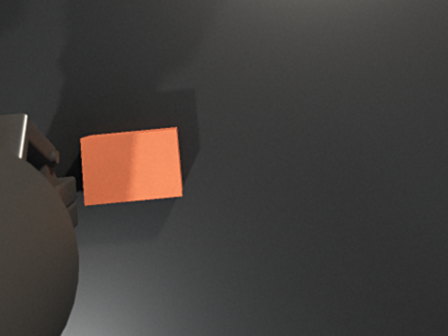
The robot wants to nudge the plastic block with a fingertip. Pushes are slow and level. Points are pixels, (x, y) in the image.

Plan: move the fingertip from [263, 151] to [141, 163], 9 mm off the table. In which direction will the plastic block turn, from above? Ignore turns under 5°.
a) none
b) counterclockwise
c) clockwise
a
